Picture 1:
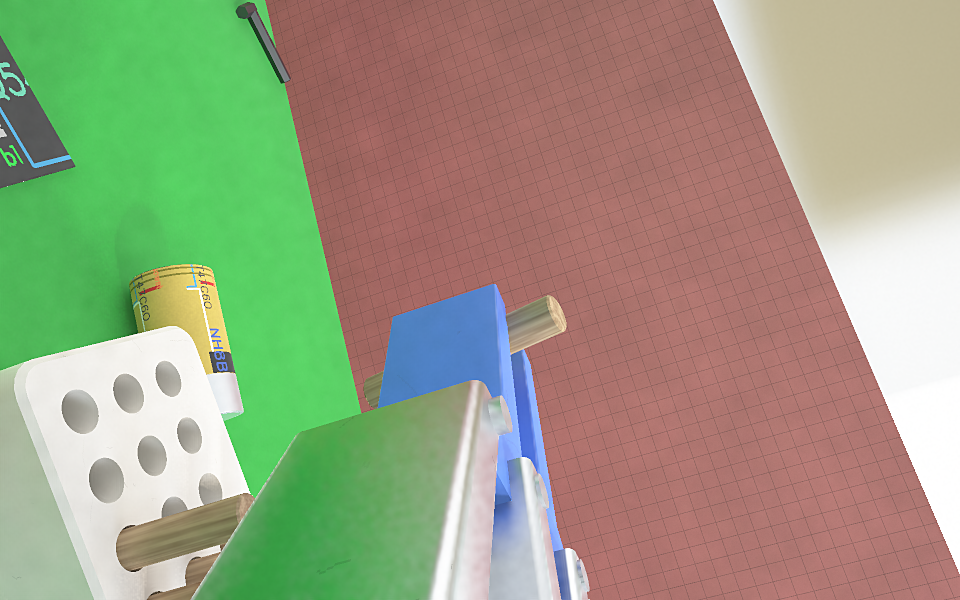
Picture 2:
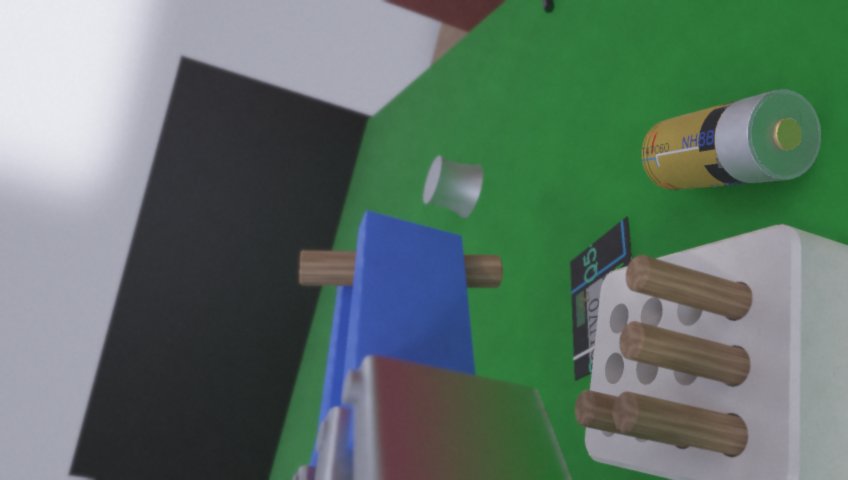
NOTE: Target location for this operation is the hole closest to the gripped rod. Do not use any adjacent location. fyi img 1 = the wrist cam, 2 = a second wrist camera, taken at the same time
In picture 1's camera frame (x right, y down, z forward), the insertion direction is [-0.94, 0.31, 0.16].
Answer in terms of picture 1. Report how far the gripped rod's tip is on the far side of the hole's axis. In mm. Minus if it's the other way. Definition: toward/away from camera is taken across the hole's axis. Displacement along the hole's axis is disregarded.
0
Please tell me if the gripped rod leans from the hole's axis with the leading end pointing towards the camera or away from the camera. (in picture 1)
away
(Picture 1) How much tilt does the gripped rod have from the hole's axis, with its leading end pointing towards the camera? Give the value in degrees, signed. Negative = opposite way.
-13
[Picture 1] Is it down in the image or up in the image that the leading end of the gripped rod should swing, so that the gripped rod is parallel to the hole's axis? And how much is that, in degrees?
up, 6°
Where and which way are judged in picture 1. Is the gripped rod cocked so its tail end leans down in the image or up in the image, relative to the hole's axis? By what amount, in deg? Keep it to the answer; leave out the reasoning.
up, 6°
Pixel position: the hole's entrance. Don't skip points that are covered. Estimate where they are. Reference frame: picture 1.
[189, 435]
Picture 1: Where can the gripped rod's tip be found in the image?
[373, 394]
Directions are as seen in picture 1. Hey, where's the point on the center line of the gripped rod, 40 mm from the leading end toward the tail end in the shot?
[538, 321]
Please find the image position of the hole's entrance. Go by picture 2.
[651, 313]
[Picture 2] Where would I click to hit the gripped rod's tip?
[498, 271]
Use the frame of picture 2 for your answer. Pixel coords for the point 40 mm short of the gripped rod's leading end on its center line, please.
[320, 268]
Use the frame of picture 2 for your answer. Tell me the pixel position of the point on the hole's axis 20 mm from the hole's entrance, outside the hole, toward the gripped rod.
[581, 295]
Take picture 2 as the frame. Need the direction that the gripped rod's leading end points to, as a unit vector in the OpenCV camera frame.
[0.99, 0.03, 0.17]
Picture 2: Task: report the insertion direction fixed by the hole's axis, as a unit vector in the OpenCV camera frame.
[0.94, 0.26, 0.23]
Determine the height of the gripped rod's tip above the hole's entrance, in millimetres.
44 mm
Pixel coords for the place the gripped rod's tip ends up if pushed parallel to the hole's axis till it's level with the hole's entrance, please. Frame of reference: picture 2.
[661, 315]
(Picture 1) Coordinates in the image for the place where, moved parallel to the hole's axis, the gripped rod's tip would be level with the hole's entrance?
[193, 451]
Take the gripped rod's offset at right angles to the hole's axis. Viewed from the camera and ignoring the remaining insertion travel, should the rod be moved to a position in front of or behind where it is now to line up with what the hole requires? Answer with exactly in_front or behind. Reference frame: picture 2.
behind
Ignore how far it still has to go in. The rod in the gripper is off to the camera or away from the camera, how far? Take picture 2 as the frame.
To the camera, 4 mm.
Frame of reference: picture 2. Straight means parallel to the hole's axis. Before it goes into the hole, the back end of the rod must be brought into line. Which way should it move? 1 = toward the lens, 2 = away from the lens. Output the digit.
1
